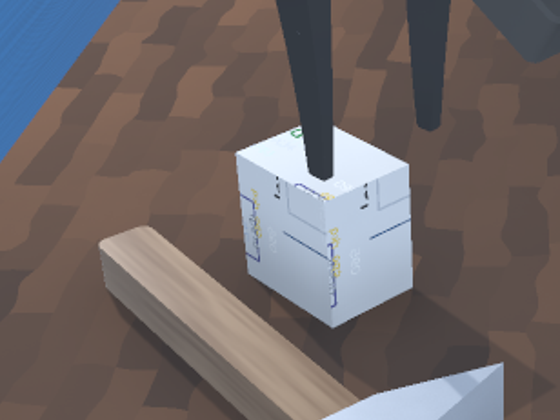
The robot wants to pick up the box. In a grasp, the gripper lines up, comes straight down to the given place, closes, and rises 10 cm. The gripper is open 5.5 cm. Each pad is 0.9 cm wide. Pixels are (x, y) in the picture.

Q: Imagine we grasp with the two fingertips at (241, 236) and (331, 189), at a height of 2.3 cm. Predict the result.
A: It's held firmly, and lifts cleanly.
